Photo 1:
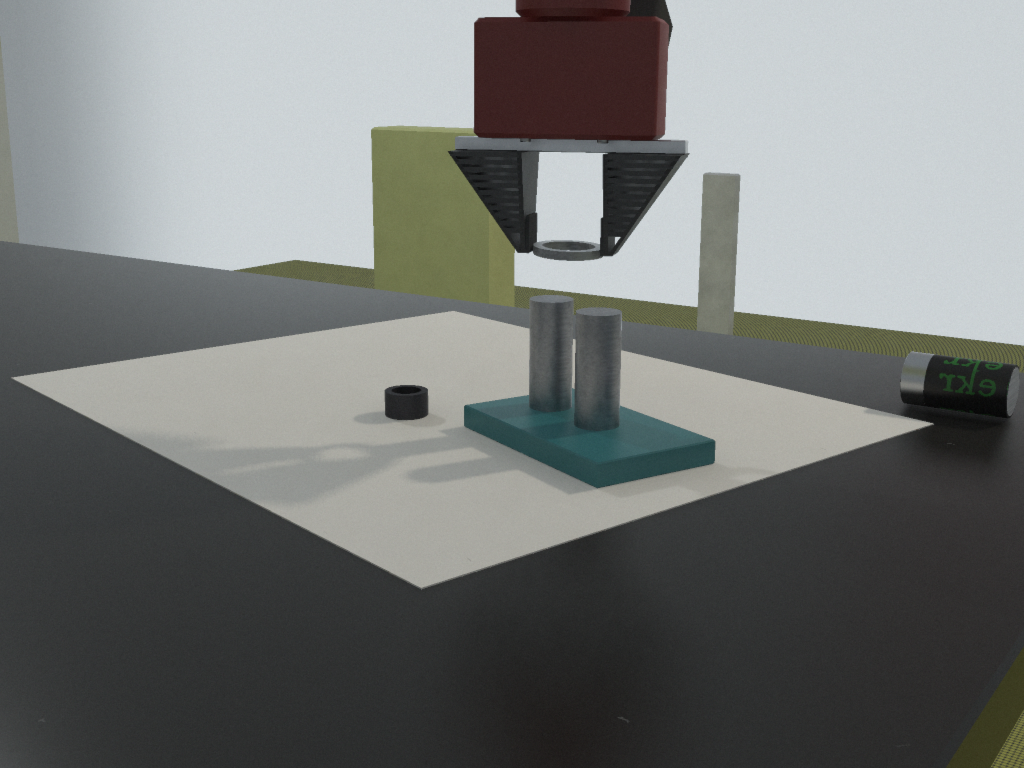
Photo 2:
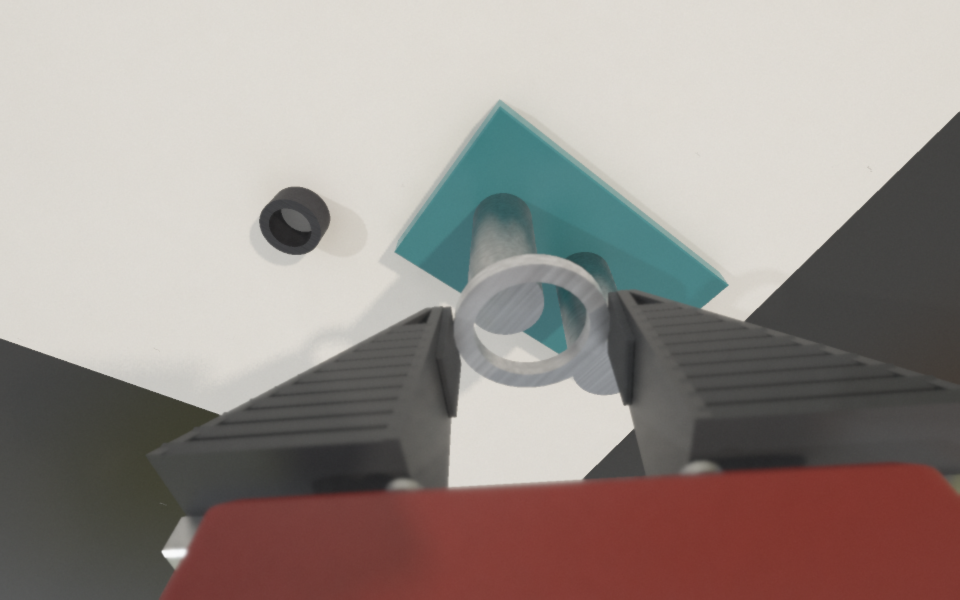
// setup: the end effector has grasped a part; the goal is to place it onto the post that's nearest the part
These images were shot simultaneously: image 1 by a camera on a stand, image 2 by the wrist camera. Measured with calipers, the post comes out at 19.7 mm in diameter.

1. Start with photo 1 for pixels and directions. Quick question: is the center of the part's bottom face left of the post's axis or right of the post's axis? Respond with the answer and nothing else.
right
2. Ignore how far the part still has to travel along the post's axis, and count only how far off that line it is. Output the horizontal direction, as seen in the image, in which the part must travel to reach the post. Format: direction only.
left
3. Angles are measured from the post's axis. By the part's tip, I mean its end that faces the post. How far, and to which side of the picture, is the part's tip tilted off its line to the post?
2° to the left
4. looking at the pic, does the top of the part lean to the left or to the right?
right
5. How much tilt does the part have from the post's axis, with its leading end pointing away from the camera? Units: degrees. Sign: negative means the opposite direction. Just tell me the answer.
2
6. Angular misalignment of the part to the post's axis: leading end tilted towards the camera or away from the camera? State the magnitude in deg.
away, 2°
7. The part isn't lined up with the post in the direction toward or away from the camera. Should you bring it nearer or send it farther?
Nearer
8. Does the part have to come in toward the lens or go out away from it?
in
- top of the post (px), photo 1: [551, 298]
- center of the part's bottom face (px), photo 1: [568, 254]
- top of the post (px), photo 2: [505, 303]
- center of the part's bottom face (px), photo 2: [529, 319]
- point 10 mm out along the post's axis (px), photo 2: [505, 327]
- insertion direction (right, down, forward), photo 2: [0.02, -0.55, 0.83]
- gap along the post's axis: 19.0 mm
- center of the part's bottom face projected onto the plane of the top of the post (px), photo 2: [525, 274]
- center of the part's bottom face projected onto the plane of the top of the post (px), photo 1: [567, 296]
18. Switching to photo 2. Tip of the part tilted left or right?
Left
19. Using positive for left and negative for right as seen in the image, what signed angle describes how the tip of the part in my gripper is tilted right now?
2°
